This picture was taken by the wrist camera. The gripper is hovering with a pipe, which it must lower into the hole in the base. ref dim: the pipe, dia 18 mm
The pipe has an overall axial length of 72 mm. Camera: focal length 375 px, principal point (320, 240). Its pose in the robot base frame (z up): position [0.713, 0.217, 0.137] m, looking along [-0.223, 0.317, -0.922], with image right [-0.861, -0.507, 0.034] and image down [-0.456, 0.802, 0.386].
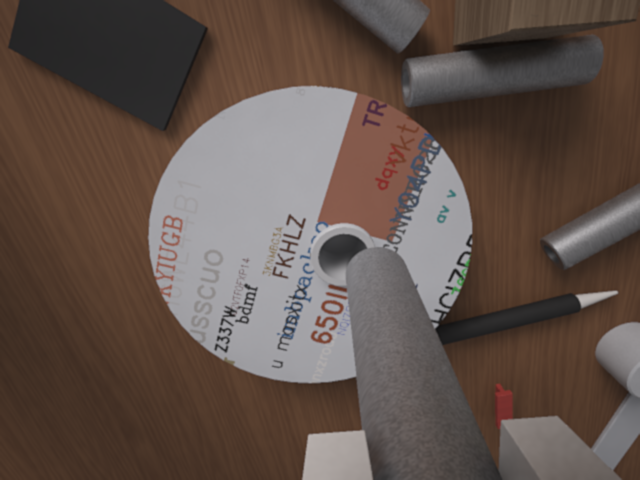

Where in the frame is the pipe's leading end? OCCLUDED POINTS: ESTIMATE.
(376, 275)

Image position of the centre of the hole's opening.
(343, 257)

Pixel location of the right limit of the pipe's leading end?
(406, 267)

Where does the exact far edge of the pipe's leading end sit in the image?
(383, 300)

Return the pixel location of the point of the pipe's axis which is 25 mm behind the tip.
(390, 326)

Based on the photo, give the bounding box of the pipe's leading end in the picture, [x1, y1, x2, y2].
[345, 247, 407, 301]

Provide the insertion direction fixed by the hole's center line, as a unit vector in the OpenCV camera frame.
[-0.03, -0.39, 0.92]

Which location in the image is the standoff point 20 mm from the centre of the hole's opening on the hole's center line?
(348, 281)

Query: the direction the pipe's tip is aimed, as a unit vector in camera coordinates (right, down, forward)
[0.01, -0.39, 0.92]

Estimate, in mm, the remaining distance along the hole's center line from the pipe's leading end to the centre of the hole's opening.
42.6 mm

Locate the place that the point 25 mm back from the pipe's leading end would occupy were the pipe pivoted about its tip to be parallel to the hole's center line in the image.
(395, 326)

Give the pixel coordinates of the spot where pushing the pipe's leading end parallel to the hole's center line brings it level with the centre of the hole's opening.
(357, 224)

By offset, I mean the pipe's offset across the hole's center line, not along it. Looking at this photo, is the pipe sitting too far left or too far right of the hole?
It's sitting too far right.

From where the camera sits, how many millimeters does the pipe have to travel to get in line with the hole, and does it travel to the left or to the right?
9.0 mm, to the left

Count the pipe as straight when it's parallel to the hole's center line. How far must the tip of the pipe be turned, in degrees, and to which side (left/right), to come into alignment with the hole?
2.5 degrees, left

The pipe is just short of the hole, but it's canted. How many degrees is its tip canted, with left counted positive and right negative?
-2.5°

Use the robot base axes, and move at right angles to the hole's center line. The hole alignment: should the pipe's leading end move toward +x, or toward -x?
-x

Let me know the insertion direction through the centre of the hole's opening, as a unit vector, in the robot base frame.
[0.00, 0.00, -1.00]

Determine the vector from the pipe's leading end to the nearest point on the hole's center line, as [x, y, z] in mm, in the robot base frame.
[-2.7, 15.0, 0.0]

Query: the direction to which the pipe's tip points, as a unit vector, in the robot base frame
[-0.04, -0.02, -1.00]

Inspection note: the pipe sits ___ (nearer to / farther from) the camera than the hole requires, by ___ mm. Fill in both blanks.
Nearer to, 12.3 mm

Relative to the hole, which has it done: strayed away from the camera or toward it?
toward

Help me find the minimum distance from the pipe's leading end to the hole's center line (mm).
15.3

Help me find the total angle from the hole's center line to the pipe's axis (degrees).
2.6
